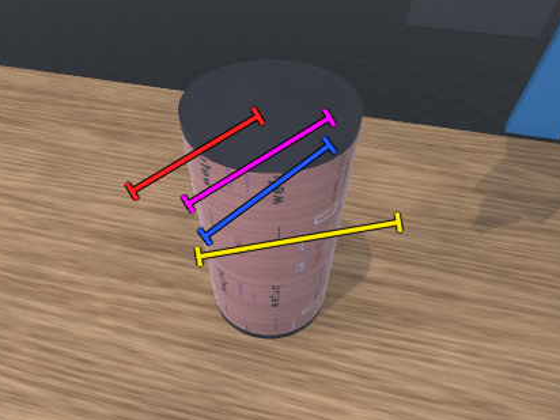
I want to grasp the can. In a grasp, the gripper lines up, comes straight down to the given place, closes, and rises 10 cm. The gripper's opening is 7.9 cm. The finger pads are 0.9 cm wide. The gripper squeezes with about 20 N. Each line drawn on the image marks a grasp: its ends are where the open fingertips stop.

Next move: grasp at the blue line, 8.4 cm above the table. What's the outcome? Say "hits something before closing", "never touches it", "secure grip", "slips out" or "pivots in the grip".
secure grip
